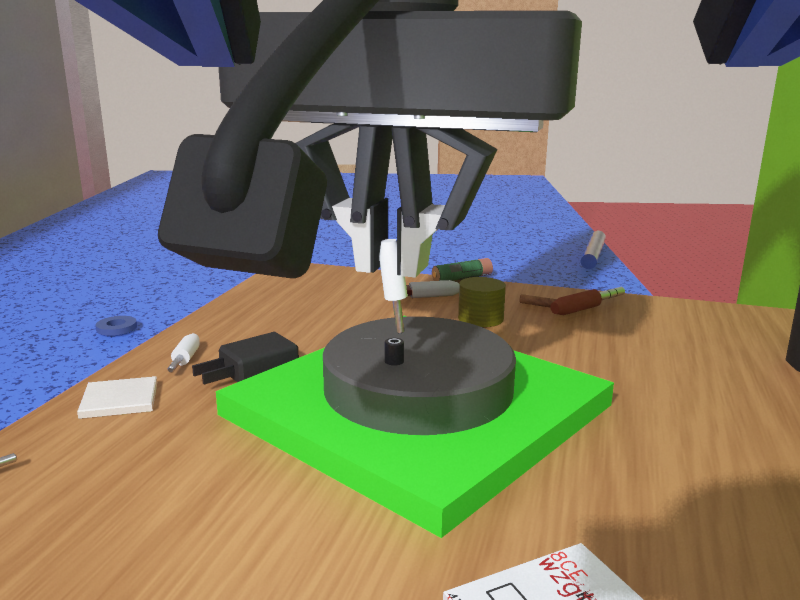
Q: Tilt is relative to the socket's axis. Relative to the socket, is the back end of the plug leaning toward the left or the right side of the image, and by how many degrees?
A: Toward the left side, 7 degrees

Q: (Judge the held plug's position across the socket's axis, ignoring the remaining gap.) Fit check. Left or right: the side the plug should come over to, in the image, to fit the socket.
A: Left

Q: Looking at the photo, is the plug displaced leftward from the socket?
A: No

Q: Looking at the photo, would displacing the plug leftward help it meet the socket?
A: Yes

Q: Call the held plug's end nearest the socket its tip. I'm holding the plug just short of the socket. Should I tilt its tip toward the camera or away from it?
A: Away from the camera.

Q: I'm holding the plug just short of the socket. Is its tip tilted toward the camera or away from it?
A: Toward the camera.

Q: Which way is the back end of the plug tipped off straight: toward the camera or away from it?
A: The back end is tipped away from the camera.

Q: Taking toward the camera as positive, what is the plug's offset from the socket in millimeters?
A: -2.2 mm
